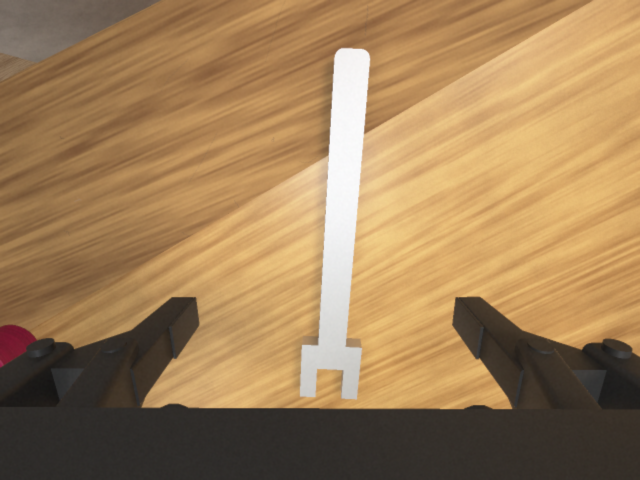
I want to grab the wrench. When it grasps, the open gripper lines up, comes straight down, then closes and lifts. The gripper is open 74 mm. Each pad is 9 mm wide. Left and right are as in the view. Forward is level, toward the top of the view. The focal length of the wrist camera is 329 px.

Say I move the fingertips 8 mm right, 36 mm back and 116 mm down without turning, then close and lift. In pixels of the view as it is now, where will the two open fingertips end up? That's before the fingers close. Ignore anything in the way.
[281, 274] and [393, 273]

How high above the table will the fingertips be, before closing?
18 mm

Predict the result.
The fingers miss it, and close on air.
